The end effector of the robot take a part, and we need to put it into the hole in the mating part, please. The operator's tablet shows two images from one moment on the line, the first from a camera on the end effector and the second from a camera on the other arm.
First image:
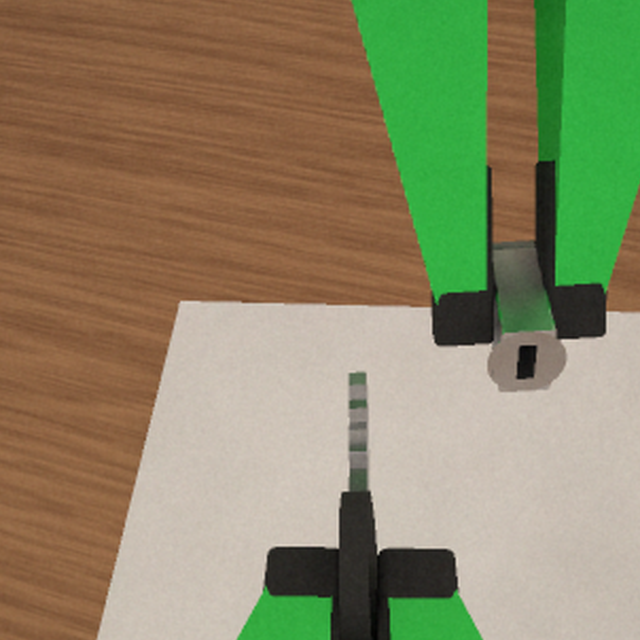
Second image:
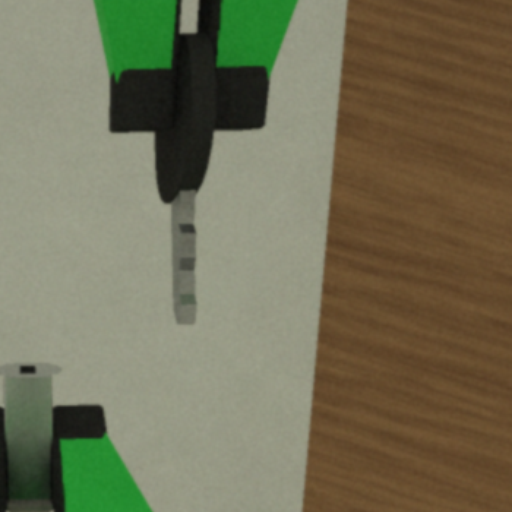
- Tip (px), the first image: [357, 376]
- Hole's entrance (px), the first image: [526, 362]
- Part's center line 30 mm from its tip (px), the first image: [360, 558]
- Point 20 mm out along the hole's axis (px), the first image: [543, 451]
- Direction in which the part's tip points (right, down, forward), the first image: [0.00, -0.89, 0.46]
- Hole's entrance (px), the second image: [27, 369]
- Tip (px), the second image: [186, 323]
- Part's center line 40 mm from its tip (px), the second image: [180, 93]
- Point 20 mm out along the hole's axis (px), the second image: [25, 259]
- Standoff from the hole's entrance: 9 mm
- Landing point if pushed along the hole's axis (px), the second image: [184, 376]
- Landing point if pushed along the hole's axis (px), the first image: [357, 338]
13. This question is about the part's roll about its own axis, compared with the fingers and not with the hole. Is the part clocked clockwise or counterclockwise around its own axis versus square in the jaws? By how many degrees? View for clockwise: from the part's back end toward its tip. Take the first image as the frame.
Counterclockwise, 5°
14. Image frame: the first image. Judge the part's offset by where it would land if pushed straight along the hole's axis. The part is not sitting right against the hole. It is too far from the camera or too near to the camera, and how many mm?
Too near to the camera, by 9 mm.
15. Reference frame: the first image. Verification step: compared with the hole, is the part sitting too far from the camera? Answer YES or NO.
NO
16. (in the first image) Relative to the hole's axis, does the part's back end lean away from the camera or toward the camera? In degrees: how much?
Away, 14°
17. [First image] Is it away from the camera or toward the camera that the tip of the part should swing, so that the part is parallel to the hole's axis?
Away
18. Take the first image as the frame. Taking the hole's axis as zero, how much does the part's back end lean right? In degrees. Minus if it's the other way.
-1
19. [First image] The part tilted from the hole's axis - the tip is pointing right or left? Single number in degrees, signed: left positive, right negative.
-1
